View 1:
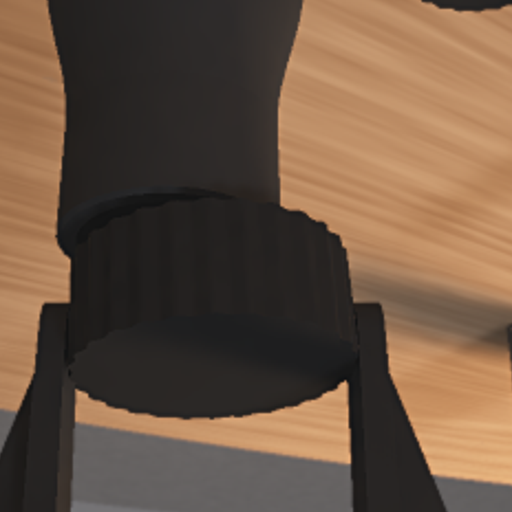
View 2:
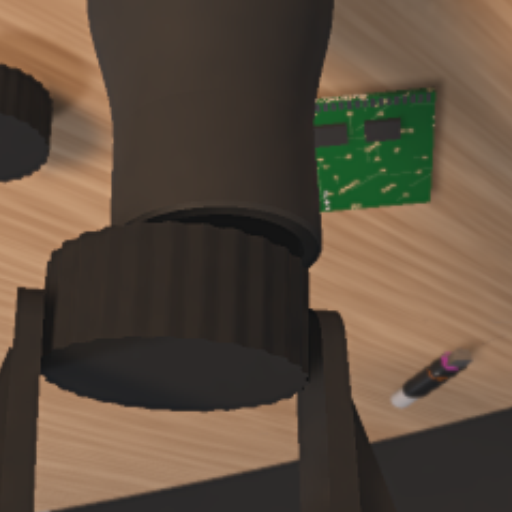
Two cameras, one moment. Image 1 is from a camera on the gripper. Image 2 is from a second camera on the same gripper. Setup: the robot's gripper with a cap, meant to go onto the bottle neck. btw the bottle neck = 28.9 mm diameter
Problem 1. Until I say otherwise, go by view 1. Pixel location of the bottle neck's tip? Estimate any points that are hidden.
(168, 245)

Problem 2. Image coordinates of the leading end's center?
(209, 270)

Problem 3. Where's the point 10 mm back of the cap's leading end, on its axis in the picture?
(212, 343)

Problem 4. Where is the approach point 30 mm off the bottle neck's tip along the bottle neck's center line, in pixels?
(164, 476)

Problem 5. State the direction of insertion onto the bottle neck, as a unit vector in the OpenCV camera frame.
[0.00, -0.91, 0.41]

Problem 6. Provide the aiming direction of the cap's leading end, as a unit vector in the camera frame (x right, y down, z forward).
[-0.04, -0.89, 0.45]

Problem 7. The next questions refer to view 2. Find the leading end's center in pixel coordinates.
(178, 277)

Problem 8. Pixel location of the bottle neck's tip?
(216, 255)

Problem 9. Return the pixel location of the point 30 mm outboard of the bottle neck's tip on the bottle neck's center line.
(219, 475)

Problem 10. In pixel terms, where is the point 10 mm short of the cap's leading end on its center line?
(174, 349)

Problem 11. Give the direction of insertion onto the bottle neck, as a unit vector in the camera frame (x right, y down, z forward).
[0.00, -0.91, 0.41]

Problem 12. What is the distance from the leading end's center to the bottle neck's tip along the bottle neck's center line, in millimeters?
3.6

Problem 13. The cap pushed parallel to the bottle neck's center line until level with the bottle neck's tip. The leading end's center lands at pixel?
(178, 253)

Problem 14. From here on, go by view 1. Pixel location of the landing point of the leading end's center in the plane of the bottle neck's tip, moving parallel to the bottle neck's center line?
(209, 244)

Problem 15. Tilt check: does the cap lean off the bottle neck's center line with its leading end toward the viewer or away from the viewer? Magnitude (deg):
3 degrees away

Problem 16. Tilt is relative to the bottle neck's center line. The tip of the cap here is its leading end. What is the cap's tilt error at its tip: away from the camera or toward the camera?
The tip is off by 3° away from the camera.

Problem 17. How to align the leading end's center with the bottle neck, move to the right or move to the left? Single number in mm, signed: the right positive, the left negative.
-5.2

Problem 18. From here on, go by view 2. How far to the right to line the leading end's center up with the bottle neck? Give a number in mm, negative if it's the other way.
5.1

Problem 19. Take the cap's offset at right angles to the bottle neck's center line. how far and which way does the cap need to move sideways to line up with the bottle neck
5.1 mm right
